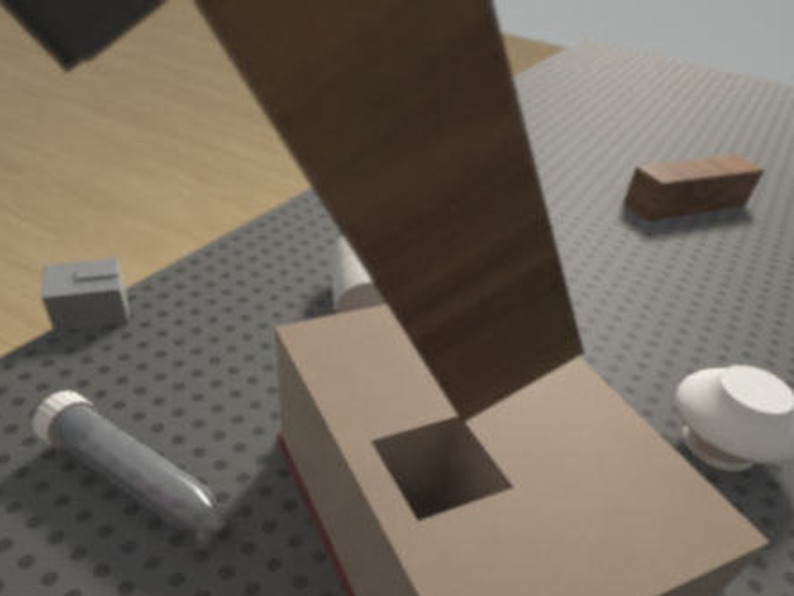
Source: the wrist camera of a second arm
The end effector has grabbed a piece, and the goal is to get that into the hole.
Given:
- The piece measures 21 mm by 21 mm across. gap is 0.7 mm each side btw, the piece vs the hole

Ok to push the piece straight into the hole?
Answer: No. Tilt the piece's rear end 24 deg to the right and 20 deg further from the camera, pivoting on its tip. Turn it 6 deg anticlockwise, as seen from its rear end. Shift the piece 4.3 mm to the left and 3.5 mm further from the camera. Then push it straight in.
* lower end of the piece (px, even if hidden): (493, 346)
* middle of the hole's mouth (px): (440, 463)
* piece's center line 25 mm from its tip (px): (442, 236)
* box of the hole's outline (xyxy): [370, 415, 514, 521]
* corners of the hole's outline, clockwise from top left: (370, 440), (459, 415), (514, 487), (417, 521)
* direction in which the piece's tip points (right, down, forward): [0.40, 0.49, 0.77]
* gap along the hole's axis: 34.8 mm
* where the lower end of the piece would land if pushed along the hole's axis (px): (458, 481)
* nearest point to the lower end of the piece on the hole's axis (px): (470, 329)
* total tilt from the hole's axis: 31 deg
